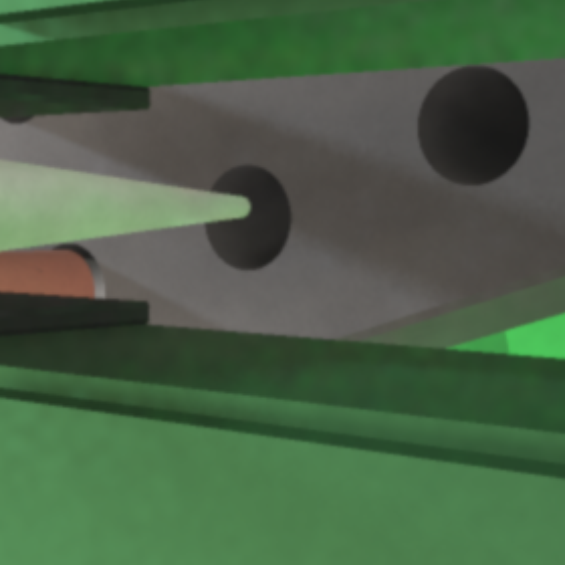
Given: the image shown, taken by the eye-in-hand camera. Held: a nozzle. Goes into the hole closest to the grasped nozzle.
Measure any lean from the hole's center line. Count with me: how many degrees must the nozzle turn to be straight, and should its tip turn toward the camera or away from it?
1.8 degrees, toward the camera.

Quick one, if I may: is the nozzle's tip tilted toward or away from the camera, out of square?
Away

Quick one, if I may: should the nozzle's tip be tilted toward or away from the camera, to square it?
Toward

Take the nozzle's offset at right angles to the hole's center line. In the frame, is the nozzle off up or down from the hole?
down

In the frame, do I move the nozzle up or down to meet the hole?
up

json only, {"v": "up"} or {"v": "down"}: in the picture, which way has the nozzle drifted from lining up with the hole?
{"v": "down"}
